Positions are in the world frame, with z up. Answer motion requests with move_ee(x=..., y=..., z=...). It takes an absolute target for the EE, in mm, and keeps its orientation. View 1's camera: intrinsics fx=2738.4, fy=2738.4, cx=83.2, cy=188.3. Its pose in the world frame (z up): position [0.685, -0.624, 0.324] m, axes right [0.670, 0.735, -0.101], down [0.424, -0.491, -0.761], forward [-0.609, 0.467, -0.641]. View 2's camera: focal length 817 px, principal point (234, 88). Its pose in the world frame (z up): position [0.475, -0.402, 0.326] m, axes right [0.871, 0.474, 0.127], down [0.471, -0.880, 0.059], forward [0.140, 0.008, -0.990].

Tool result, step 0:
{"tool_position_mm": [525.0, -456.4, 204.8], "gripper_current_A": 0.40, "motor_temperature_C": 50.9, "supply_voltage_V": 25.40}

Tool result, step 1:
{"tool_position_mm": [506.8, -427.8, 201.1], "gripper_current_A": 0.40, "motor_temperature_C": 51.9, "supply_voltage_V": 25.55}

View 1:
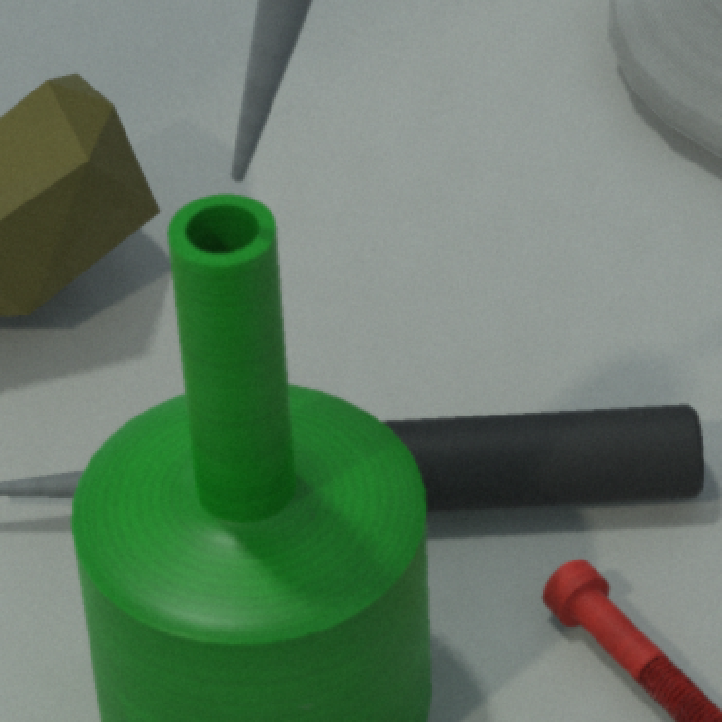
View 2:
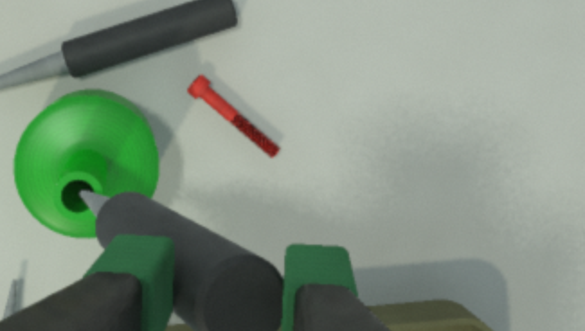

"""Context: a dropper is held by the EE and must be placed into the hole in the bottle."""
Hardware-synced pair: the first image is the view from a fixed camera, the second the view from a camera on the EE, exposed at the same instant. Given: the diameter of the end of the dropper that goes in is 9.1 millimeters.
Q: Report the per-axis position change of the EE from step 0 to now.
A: [-18.2, 28.6, -3.7]
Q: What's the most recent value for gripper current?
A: 0.40 A
